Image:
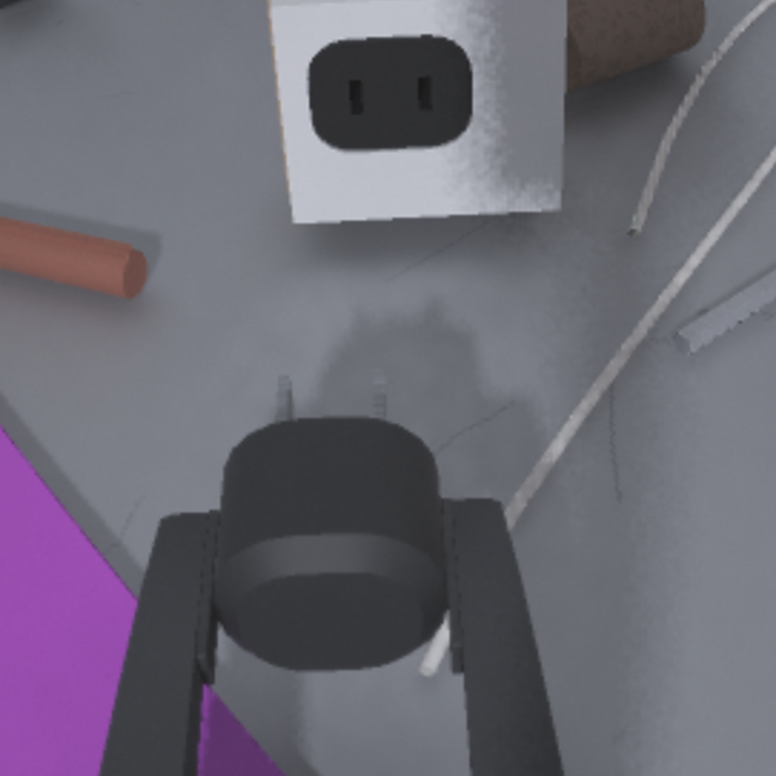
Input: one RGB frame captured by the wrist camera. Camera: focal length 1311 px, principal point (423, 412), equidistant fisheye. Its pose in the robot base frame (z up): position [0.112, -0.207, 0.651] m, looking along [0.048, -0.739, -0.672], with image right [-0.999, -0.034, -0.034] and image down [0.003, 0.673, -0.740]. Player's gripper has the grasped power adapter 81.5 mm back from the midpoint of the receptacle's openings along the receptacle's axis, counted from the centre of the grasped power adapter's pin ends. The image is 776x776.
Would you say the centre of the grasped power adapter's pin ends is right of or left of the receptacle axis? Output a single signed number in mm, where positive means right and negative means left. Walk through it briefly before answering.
Leading end at (332, 389), receptacle at (390, 95)
Gap along the axis ≈ 81.5 mm
Pushed straight in, it lands at (339, 99)
Its miss has a component of 51.4 px left
Scale that way ≈ 5.42 px/mm
Offset = 51.4 / 5.42 = 9.5 mm
So: -9.5
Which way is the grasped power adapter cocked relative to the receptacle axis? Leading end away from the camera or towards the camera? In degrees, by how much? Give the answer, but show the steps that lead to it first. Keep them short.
If it were straight, the grasped power adapter would be seen about 41° from end-on
It's seen about 41° from end-on
Its rear end leans 41 - 41 = 0°
So: 0°
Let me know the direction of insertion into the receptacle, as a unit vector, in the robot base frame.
[0.07, -1.00, 0.00]
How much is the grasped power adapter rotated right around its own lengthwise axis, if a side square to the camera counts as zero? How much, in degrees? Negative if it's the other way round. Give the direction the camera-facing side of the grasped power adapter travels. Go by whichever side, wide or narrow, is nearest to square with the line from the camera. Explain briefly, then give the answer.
Across its leading end, its midline runs from (280, 391) to (385, 386)
Square to the camera, that would run from (280, 388) to (385, 389)
So it's rolled about 5° left
So: -5
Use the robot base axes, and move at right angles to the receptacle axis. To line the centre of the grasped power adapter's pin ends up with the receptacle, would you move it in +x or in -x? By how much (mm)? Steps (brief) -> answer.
Move right ≈ 9.5 mm, along [-1.00, -0.07, -0.05]
Move away from the camera ≈ -0.7 mm, along [0.05, 0.00, -1.00]
x: 9.5 × -1.0 + -0.7 × 0.05 = -9.5 mm
So: -x, 9.5 mm
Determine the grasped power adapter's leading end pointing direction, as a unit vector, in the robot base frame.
[0.08, -1.00, 0.00]
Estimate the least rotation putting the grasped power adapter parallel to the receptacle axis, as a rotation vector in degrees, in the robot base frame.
[0, 0, 0]
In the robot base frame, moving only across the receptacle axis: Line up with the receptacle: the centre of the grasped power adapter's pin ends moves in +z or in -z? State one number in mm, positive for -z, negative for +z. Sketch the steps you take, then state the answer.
Move right ≈ 9.5 mm, along [-1.00, -0.07, -0.05]
Move away from the camera ≈ -0.7 mm, along [0.05, 0.00, -1.00]
z: 9.5 × -0.05 + -0.7 × -1.0 = 0.2 mm
So: -0.2
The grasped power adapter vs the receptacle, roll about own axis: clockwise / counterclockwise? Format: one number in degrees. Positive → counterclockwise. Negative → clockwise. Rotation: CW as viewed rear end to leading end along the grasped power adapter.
0
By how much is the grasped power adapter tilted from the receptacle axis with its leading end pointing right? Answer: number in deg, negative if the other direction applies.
0
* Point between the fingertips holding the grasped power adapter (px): (331, 519)
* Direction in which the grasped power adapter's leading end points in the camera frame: [-0.04, -0.67, 0.74]
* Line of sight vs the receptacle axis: 28°
